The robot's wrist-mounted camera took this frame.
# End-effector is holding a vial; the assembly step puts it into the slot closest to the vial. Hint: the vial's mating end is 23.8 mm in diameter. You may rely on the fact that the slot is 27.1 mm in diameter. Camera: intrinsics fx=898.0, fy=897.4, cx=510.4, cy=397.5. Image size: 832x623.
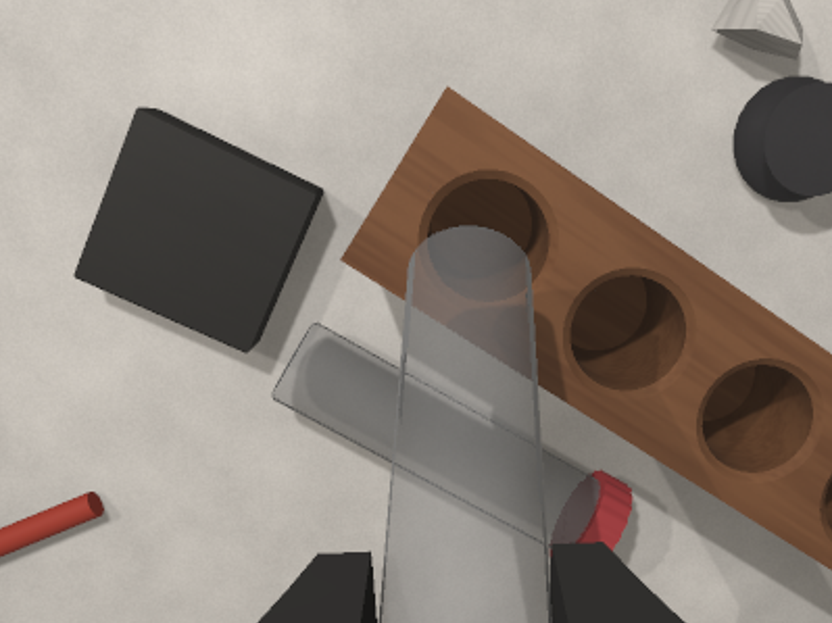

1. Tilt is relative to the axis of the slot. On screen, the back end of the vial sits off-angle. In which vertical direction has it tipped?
Down
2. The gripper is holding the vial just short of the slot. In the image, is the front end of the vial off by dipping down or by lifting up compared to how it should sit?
up
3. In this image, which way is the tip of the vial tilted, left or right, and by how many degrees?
Right, 2 degrees
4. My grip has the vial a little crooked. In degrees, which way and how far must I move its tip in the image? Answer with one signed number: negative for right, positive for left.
2°
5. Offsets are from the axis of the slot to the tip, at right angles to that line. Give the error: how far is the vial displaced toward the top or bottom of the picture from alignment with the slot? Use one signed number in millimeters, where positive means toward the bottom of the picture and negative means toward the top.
+3.2 mm
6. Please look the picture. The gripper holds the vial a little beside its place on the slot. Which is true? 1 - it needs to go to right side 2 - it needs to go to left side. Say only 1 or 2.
1
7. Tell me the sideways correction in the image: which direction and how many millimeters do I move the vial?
Right, 4.9 mm
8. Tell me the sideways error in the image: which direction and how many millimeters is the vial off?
Left, 4.9 mm
